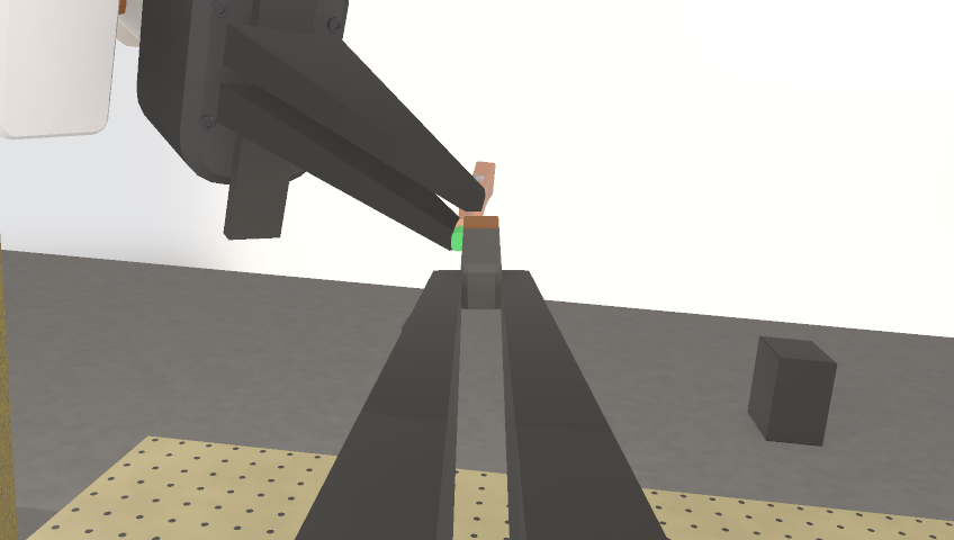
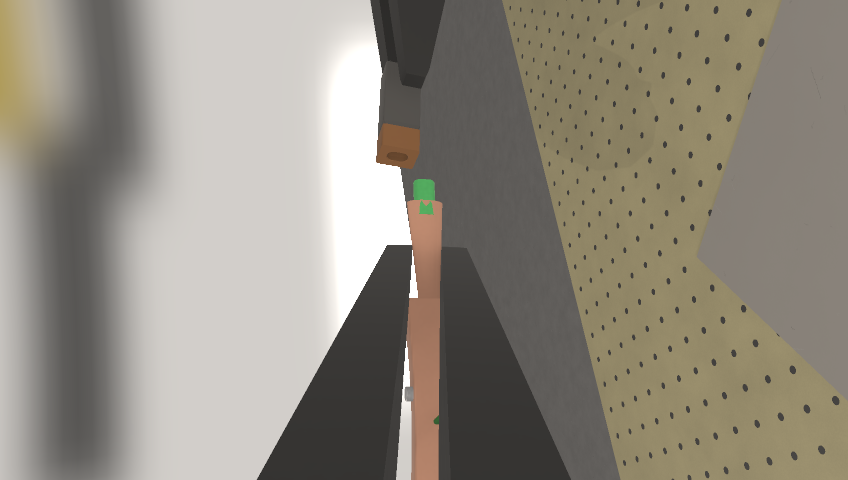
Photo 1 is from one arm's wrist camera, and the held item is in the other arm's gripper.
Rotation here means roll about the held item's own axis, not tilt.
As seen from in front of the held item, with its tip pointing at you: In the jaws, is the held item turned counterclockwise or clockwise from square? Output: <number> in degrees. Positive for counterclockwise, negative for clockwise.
10
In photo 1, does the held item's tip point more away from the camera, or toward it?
toward
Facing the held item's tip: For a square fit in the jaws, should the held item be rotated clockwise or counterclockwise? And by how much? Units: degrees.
clockwise, 10°
